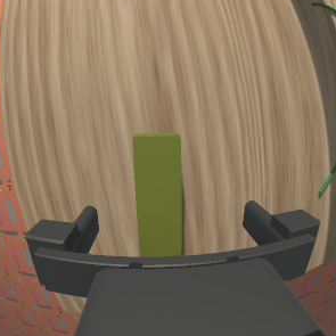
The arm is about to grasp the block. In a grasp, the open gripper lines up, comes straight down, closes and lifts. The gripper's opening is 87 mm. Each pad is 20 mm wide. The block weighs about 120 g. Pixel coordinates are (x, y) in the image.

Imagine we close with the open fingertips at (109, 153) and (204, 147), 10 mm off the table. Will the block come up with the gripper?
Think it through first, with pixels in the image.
Way in: clear.
The fingers overlap it by 22 mm from their tips.
Width at the pads: 38 mm
Once gripped, the pads press on it head-on.
Weight: about 120 g
Center of mass: (158, 196), 41 mm horizontally from the middle of where it's gripped
The pads can hold that.
Answer: Yes
